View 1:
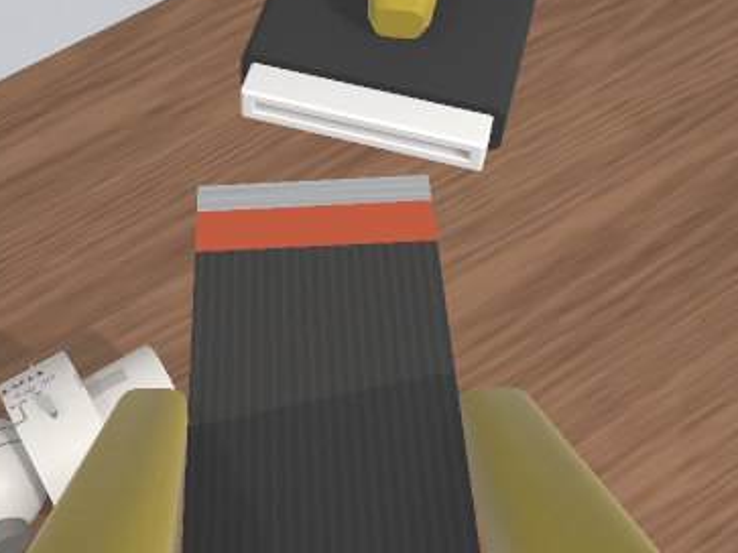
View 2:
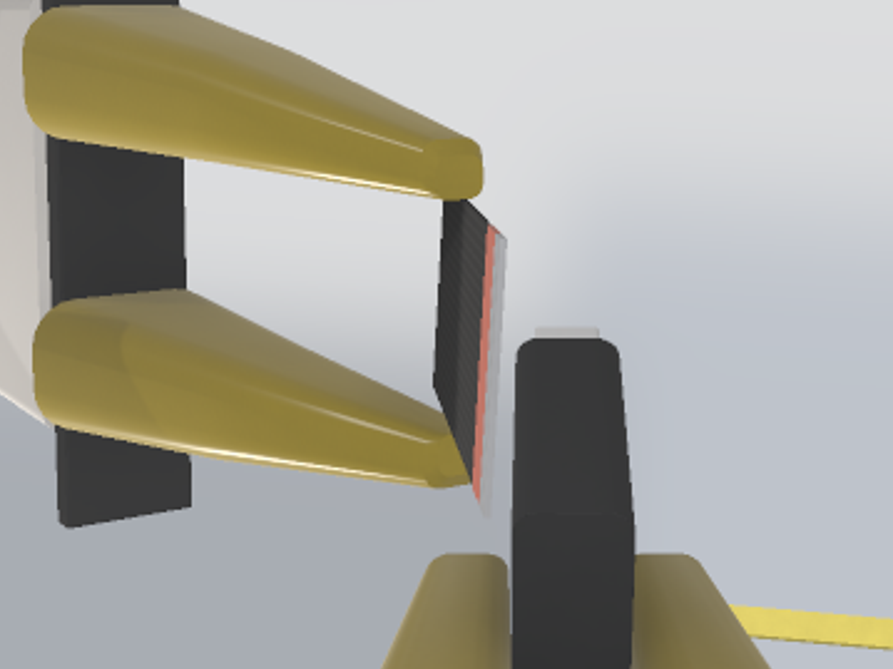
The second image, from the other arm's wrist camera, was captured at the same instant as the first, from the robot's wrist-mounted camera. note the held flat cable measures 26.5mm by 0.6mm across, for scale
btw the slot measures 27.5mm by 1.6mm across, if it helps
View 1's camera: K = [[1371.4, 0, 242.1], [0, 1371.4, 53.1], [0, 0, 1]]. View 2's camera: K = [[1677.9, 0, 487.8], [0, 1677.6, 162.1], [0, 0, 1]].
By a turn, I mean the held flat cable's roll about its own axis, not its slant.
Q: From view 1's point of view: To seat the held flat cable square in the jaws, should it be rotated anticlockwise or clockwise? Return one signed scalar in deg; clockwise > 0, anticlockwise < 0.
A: +4
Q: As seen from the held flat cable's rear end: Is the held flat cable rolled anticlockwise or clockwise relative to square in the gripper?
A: Anticlockwise
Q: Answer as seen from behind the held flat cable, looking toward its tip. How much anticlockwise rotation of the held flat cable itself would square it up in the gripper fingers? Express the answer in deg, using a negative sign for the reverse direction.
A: -4
